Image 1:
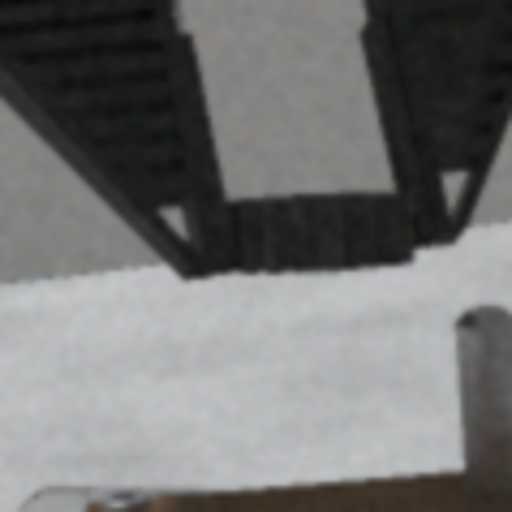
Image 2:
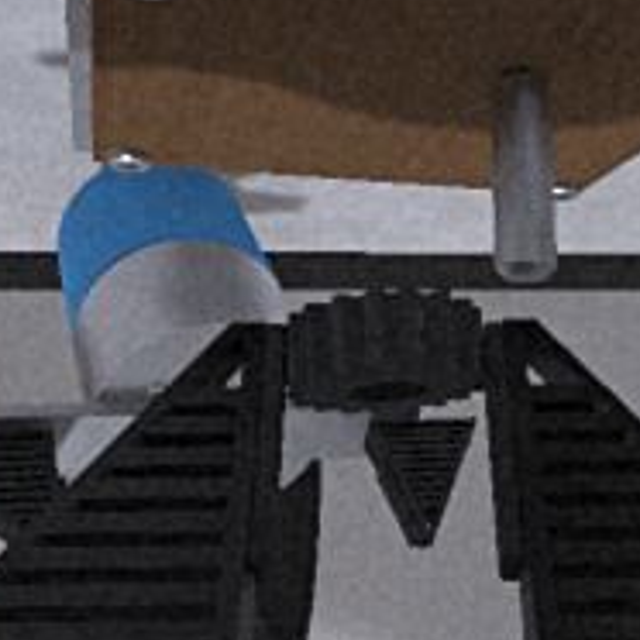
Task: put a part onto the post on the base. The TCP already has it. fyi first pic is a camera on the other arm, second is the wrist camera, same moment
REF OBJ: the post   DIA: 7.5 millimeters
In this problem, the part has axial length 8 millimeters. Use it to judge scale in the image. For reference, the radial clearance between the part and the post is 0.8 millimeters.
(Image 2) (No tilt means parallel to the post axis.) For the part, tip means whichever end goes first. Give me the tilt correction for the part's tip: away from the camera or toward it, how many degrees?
Toward the camera, 7°

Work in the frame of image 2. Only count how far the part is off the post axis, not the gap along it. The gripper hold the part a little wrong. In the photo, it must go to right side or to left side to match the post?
Right side

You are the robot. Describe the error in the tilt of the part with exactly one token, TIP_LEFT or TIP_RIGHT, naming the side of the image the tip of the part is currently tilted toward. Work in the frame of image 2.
TIP_LEFT

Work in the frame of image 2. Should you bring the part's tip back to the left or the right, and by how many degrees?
The right, 4°

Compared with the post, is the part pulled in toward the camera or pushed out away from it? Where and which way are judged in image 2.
Pulled in

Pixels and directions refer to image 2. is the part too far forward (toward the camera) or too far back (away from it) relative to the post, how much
too far forward, 8.6 mm
